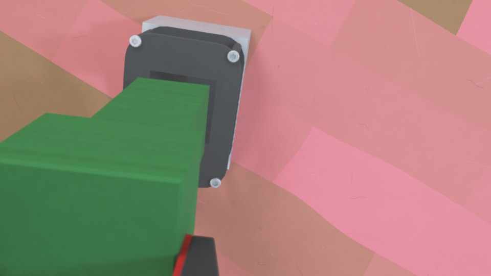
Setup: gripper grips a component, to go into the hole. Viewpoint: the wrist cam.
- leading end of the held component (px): [171, 115]
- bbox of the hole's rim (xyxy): [144, 70, 217, 143]
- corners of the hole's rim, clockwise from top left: [150, 70], [217, 80], [208, 143], [144, 133]
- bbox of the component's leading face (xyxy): [135, 77, 209, 152]
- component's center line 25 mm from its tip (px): [162, 130]
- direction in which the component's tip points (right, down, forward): [0.04, -0.32, 0.95]
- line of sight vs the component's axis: 19°
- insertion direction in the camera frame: [0.05, -0.32, 0.95]
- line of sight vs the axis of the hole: 18°
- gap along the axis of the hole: 24.4 mm
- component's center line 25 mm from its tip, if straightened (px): [161, 130]
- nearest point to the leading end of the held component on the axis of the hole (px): [171, 120]
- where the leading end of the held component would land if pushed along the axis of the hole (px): [180, 103]

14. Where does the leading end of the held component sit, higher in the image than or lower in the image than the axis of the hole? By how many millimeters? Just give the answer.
2.5 mm higher

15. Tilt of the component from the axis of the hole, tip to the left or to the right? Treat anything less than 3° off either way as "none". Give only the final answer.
none

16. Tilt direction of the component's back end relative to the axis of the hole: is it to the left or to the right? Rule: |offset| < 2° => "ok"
ok

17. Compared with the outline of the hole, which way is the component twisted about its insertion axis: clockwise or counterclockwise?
It's twisted counterclockwise.

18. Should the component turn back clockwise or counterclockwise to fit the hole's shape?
clockwise

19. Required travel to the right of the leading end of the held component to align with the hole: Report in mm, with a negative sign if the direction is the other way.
-0.1
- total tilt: 1°
